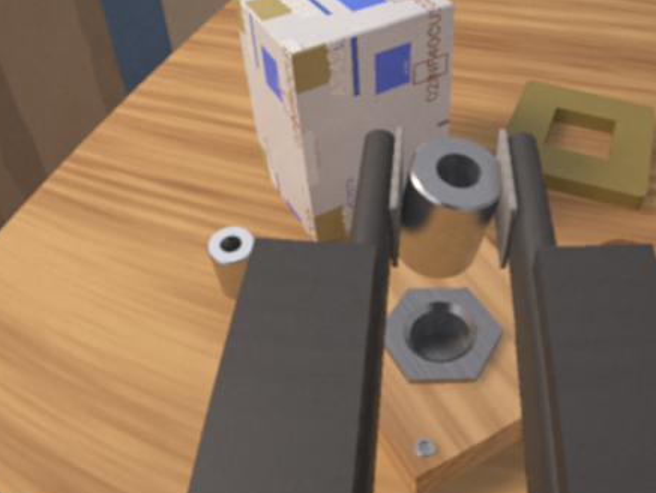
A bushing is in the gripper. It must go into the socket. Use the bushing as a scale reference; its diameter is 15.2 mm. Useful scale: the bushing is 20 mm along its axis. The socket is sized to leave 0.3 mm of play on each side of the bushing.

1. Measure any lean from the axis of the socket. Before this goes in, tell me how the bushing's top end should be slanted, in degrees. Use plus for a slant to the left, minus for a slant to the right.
+9°
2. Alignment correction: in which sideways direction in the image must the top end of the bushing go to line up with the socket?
Left
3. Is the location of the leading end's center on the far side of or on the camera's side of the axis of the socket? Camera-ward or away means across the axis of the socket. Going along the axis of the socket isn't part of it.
camera's side
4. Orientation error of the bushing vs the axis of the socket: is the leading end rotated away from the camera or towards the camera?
away
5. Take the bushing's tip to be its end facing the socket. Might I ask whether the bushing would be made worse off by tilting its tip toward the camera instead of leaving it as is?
No
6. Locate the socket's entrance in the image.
(440, 331)
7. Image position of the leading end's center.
(435, 242)
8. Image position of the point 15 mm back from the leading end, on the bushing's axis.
(452, 189)
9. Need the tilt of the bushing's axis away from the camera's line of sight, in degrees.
36°
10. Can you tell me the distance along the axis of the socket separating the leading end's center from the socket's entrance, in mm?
52.7 mm
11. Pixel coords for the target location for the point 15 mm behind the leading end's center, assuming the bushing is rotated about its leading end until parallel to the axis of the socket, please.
(438, 182)
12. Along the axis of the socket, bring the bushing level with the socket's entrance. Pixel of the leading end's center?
(428, 378)
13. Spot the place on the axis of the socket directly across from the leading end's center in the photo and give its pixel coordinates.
(450, 188)
